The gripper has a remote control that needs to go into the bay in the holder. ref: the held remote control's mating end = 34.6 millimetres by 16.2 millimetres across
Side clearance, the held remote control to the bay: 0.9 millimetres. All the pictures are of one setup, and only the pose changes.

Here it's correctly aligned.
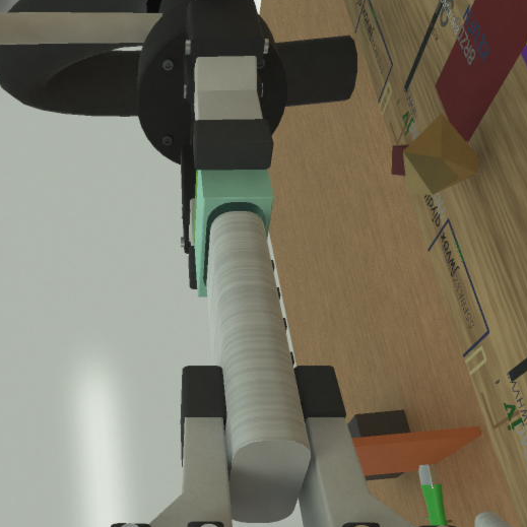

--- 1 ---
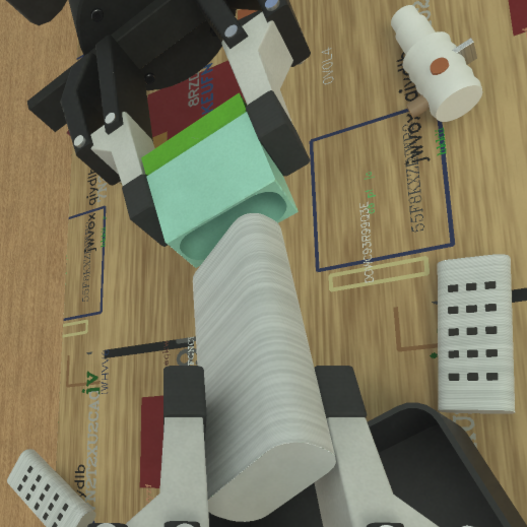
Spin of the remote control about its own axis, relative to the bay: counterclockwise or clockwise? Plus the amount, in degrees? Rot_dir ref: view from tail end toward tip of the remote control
Counterclockwise, 27 deg
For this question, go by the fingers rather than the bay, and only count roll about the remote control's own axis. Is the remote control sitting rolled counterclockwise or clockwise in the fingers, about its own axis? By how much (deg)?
Clockwise, 29 deg

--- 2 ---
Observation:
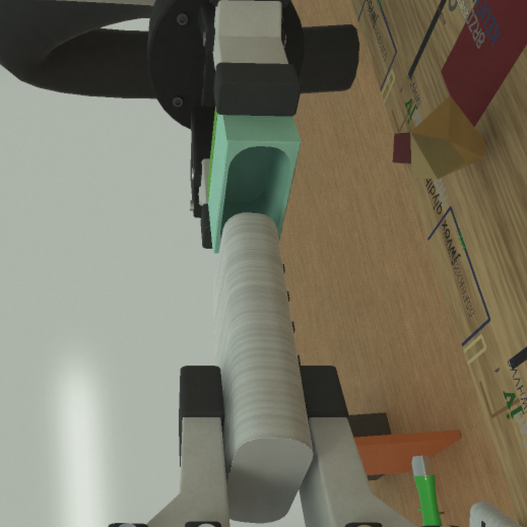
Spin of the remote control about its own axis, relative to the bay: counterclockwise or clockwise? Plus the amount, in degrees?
Clockwise, 2 deg
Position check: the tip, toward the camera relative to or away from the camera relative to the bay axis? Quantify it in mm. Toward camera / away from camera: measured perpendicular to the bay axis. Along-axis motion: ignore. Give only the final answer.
Away, 15.8 mm
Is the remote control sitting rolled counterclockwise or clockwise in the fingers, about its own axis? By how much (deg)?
Clockwise, 5 deg
